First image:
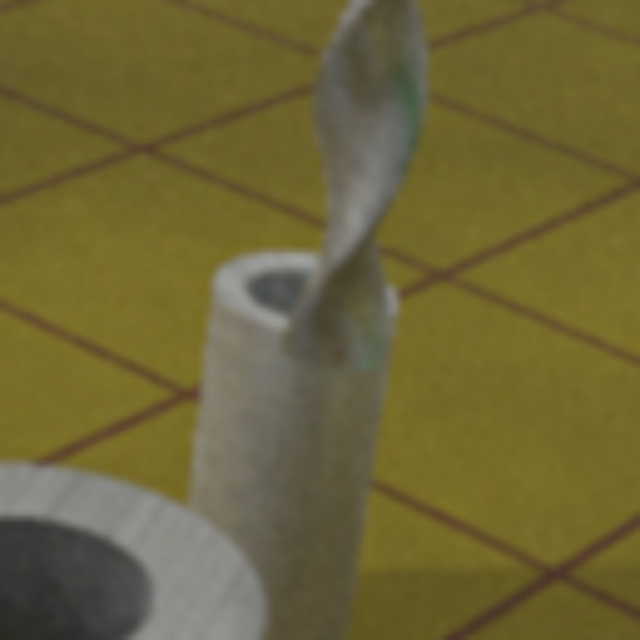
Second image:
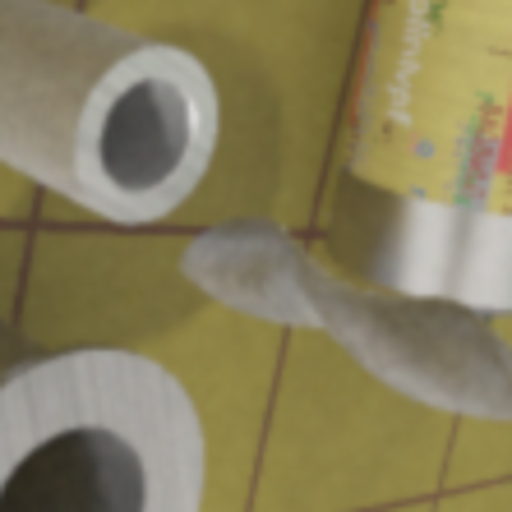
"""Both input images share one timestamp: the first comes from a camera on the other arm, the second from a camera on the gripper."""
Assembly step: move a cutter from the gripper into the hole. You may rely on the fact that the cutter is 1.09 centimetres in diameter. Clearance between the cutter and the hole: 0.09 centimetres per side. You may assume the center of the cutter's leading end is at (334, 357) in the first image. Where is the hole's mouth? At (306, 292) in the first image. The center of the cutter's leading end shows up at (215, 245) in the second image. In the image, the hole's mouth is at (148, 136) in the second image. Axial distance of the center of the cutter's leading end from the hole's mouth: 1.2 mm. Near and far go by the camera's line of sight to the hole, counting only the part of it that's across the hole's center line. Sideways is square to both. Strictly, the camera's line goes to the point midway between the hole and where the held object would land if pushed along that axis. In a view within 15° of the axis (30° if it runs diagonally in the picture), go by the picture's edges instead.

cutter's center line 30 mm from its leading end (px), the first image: (372, 79)
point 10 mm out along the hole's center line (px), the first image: (317, 206)
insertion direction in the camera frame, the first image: [-0.07, 0.83, 0.55]
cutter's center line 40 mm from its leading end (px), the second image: (483, 371)
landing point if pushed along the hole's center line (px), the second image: (209, 242)
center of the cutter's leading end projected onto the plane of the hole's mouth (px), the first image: (332, 367)
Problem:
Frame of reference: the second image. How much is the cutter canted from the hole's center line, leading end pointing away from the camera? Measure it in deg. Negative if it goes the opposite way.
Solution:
0
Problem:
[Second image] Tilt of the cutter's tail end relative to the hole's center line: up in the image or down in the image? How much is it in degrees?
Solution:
0°
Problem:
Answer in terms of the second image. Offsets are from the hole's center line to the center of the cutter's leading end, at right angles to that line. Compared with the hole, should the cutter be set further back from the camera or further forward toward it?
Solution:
Further forward
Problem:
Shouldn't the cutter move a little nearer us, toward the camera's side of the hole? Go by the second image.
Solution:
Yes
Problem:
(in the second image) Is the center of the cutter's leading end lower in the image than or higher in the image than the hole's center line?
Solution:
lower
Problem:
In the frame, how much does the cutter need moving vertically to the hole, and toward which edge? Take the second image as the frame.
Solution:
7.9 mm, toward the top edge
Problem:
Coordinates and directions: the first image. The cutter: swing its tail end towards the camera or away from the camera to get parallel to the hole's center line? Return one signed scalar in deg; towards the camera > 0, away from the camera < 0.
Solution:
0
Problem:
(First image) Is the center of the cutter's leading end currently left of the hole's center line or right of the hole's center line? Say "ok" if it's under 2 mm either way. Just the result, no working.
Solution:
right
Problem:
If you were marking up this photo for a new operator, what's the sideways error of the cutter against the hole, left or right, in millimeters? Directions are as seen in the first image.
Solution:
Right, 3.8 mm
